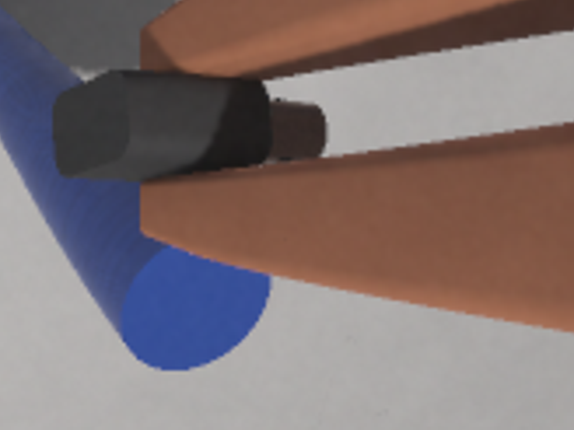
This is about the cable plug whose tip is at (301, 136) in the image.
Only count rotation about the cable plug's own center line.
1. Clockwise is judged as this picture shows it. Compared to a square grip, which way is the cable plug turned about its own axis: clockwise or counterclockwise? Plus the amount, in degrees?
Counterclockwise, 6°

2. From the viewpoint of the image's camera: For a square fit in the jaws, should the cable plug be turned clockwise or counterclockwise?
Clockwise

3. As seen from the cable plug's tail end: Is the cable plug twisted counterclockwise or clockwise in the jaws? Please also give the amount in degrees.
Counterclockwise, 6°
